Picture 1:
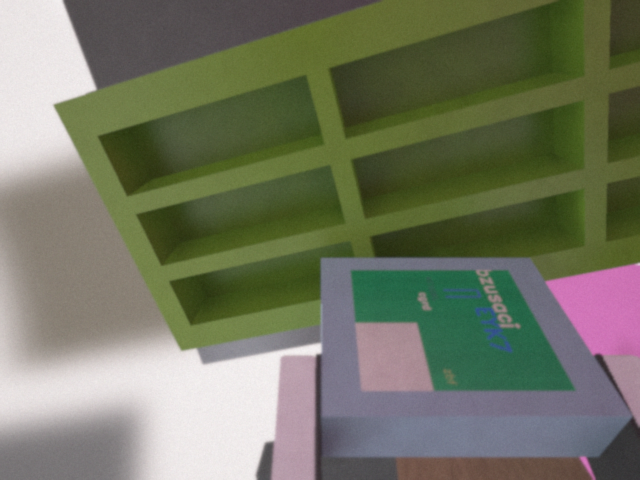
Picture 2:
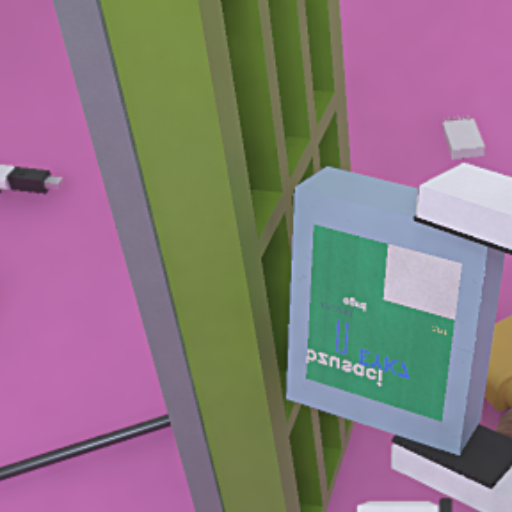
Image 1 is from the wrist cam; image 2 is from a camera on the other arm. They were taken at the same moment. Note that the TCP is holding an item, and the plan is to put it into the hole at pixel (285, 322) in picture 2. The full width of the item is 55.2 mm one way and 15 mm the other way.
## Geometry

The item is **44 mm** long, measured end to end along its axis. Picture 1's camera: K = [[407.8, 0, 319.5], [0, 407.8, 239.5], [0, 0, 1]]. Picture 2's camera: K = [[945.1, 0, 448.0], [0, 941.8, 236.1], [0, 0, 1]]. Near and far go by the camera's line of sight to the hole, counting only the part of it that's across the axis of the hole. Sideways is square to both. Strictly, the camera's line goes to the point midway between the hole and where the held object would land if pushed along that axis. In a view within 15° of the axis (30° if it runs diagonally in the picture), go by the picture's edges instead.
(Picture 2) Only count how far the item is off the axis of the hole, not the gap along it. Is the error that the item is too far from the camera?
No
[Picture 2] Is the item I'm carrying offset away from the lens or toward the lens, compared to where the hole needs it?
It's offset toward the lens.
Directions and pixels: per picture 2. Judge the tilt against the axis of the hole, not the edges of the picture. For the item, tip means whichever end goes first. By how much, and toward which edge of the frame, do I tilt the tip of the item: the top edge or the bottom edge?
8.2° toward the bottom edge
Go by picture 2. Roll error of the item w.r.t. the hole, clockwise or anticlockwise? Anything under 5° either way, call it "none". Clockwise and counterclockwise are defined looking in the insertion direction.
Clockwise
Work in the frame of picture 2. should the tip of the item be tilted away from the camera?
no
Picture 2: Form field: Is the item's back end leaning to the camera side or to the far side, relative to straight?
The back end leans 8.4° to the camera side.
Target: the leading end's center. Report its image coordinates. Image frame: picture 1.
(421, 278)
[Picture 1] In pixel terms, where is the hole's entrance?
(476, 241)
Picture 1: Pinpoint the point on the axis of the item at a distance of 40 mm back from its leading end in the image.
(461, 415)
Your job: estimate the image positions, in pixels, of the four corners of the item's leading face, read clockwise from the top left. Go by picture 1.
(321, 257), (529, 257), (513, 298), (321, 298)
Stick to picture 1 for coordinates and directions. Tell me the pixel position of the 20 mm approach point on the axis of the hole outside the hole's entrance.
(500, 277)
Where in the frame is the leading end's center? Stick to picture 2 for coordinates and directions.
(306, 285)
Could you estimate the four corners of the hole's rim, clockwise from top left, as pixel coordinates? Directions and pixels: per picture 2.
(285, 210), (306, 374), (286, 423), (261, 258)
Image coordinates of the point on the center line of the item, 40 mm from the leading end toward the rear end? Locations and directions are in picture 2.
(465, 331)
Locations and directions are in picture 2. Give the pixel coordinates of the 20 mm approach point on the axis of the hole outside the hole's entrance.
(363, 333)
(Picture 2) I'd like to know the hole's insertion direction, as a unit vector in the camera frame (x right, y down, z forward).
[-0.98, -0.12, 0.13]
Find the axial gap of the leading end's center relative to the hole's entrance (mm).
7.9 mm
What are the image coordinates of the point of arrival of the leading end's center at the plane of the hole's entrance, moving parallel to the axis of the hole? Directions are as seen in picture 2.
(273, 281)
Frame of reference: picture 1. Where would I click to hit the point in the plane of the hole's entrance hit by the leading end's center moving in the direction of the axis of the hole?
(416, 265)
